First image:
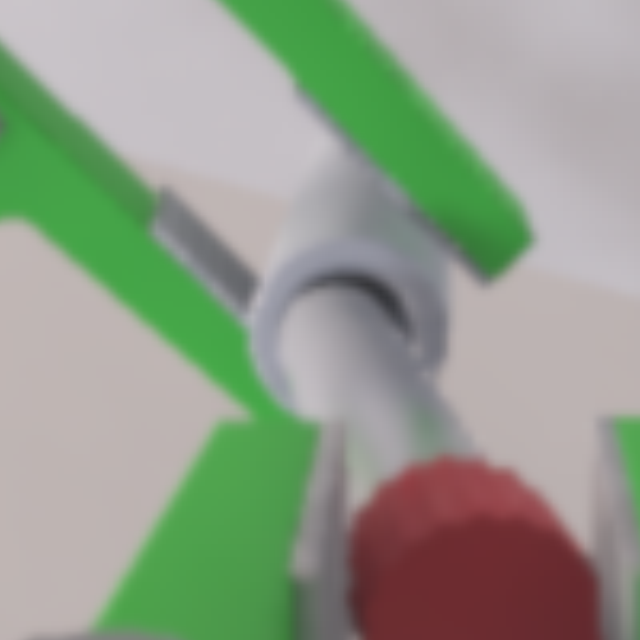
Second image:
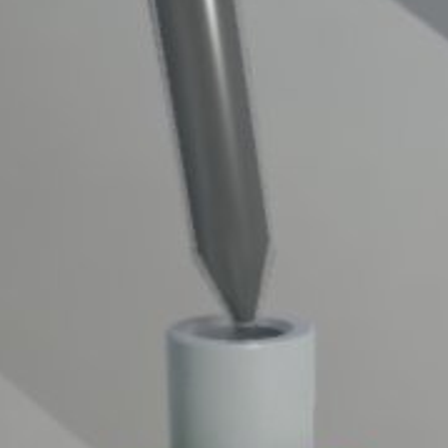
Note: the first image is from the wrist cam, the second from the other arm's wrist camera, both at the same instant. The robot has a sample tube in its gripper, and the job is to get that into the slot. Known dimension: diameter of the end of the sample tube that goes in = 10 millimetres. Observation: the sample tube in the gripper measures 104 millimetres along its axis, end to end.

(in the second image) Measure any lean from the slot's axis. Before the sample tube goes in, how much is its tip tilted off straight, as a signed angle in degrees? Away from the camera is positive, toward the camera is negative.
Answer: -2°

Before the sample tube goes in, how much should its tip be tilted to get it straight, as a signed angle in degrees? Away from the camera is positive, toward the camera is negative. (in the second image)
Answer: +2°

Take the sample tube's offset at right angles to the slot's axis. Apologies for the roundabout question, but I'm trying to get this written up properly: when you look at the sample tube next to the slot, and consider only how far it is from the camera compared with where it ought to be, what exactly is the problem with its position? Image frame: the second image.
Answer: It's too close to the camera

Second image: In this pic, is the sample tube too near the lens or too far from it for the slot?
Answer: Too near

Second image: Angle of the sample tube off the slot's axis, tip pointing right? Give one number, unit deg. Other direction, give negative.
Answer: 8

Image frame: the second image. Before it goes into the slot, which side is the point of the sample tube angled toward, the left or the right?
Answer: It's angled toward the right.
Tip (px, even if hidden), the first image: (327, 327)
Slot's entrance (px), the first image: (349, 335)
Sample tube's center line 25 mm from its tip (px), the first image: (351, 373)
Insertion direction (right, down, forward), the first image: [0.03, -0.22, 0.98]
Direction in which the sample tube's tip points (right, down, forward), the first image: [-0.10, -0.14, 0.98]
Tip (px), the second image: (246, 328)
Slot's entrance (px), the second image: (239, 327)
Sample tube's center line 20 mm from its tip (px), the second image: (219, 154)
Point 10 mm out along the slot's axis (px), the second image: (238, 243)
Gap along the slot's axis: 0.3 mm
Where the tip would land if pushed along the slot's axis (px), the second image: (246, 331)
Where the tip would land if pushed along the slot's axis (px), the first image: (327, 326)

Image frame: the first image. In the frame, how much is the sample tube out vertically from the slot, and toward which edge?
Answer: 0.8 mm, toward the top edge

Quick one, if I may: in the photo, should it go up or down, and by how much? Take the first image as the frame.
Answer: Down, 0.8 mm

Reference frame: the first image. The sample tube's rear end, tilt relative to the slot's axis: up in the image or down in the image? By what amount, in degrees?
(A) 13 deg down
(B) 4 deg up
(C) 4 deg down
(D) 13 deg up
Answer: B

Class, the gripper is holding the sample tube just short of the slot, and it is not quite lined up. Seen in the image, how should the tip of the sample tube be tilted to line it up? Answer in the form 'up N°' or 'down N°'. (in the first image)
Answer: up 4°
